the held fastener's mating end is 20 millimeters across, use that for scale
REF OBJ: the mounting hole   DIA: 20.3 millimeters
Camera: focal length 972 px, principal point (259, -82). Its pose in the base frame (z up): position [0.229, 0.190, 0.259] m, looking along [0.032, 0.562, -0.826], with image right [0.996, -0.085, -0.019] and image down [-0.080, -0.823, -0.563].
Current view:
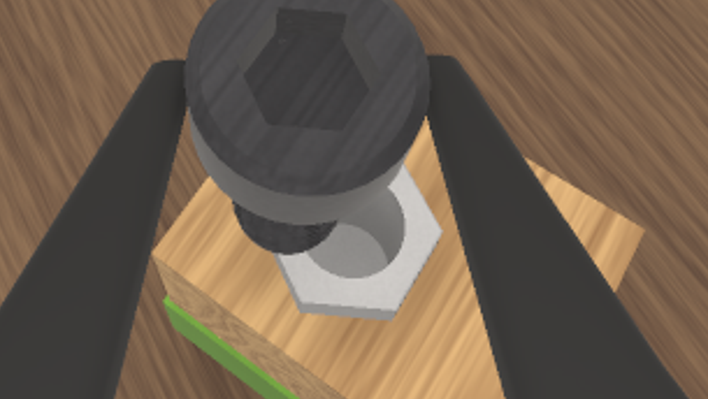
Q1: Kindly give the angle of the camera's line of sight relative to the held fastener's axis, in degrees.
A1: 15
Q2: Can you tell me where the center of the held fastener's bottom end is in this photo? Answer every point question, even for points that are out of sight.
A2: (286, 200)
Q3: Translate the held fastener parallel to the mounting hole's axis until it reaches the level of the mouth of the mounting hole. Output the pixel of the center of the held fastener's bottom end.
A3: (286, 217)
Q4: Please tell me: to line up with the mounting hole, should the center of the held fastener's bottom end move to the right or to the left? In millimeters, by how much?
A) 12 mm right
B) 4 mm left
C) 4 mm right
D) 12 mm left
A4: A
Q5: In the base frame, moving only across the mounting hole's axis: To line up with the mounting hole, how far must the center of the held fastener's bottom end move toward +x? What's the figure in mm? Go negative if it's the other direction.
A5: 12
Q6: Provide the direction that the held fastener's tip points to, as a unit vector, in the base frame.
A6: [-0.03, 0.07, -1.00]
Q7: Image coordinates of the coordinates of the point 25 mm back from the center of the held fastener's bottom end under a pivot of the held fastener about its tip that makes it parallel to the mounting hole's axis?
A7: (287, 150)
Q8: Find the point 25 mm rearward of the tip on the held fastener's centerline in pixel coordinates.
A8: (293, 160)
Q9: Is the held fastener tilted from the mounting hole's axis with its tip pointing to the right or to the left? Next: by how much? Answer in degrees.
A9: 3° left
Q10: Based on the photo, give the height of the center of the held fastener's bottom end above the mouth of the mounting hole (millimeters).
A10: 10
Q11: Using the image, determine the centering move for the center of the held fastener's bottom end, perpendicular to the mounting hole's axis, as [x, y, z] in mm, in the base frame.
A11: [12.1, -2.2, 0.0]
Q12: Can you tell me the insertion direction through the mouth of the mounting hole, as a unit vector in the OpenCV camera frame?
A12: [0.02, 0.56, 0.83]
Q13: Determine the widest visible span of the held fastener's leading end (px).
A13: 101
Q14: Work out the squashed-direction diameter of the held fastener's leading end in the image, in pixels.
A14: 99
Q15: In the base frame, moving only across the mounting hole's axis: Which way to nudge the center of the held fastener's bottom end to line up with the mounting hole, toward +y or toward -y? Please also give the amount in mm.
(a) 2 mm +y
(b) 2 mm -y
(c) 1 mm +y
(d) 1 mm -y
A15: b
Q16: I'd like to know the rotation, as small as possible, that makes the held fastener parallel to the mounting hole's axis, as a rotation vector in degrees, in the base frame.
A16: [-4, -2, 0]
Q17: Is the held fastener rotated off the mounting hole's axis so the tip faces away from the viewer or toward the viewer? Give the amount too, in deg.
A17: 3° away
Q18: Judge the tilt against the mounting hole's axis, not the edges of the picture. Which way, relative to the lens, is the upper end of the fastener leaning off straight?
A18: Toward the lens
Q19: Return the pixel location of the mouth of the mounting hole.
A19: (351, 223)
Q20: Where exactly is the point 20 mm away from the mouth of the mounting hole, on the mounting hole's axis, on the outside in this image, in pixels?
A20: (358, 187)
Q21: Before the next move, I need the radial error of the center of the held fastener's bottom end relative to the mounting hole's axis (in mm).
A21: 12
